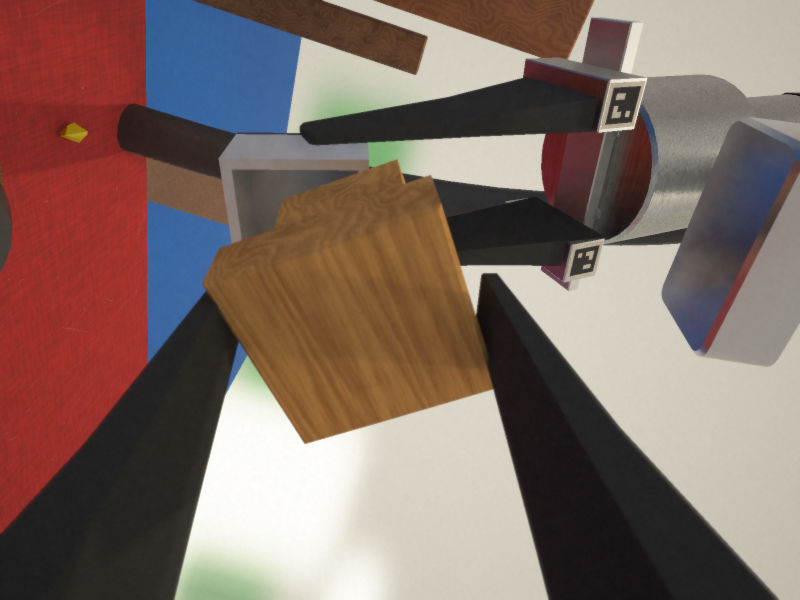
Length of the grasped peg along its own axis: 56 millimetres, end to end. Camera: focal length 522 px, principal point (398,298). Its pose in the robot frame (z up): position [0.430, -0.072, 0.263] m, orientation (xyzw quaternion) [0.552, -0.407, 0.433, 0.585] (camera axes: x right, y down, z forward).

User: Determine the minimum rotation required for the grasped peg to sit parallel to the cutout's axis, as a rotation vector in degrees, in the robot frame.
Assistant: [0, 0, 0]

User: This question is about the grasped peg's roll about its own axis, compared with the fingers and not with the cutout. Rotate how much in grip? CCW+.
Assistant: -20°

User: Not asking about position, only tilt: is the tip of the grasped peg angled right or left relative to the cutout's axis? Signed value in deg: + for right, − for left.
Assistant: 0

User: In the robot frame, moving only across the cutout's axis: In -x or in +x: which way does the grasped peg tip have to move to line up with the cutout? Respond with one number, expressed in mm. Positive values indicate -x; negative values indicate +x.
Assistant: 4.4

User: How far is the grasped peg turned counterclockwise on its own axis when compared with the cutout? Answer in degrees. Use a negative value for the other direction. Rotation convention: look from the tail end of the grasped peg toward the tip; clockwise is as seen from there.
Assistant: 20

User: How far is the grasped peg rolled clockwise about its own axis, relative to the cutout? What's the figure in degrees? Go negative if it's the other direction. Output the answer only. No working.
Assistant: -20

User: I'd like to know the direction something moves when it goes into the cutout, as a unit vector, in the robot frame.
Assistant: [0.49, -0.85, -0.17]

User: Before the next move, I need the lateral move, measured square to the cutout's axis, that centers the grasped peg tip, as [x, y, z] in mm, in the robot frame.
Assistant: [-4.4, 1.0, -17.9]

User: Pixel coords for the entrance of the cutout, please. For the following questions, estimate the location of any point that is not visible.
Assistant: (299,227)

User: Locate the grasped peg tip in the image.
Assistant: (361,231)

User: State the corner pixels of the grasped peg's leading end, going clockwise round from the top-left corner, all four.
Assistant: (282,199), (397,159), (432,261), (329,295)

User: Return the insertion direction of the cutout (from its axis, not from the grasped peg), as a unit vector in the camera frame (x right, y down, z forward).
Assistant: [-0.07, -0.53, 0.84]

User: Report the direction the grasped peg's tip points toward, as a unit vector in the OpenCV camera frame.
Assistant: [-0.07, -0.53, 0.84]

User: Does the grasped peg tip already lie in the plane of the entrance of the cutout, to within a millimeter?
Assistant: Yes

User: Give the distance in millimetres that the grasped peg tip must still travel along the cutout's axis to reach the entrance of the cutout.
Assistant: 0.2 mm

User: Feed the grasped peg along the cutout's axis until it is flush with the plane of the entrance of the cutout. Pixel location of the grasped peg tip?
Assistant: (361,231)

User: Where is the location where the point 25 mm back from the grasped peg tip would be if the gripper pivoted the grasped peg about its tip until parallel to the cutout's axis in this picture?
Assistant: (361,272)
